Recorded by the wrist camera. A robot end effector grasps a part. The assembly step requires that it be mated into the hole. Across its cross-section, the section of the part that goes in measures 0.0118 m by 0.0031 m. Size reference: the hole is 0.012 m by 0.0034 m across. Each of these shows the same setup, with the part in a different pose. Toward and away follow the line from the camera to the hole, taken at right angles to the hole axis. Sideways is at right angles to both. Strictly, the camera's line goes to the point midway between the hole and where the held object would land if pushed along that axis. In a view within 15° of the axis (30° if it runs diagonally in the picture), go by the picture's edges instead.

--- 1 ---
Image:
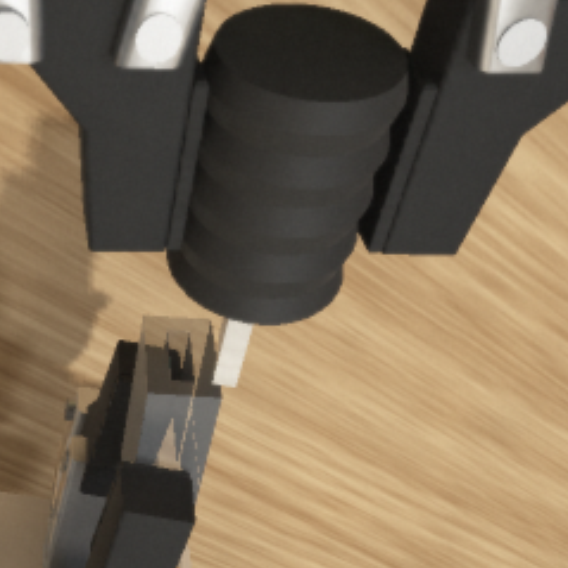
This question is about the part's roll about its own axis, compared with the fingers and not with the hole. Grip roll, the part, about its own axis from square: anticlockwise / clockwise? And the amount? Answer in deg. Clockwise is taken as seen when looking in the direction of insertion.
clockwise, 14°

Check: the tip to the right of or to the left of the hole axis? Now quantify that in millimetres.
right, 7 mm

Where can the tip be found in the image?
(226, 361)

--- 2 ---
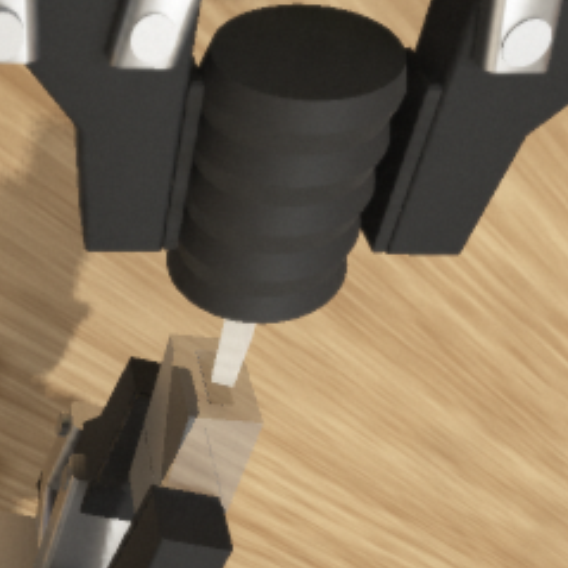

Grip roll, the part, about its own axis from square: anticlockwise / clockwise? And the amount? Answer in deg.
clockwise, 23°

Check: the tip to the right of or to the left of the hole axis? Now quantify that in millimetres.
right, 1 mm

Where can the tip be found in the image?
(231, 361)

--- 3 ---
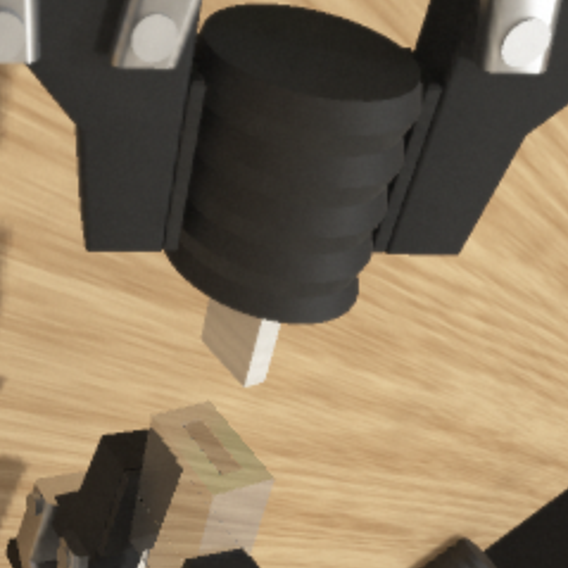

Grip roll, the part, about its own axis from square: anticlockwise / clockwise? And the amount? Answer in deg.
anticlockwise, 21°

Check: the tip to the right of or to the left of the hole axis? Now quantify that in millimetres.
0 mm

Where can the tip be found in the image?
(231, 361)
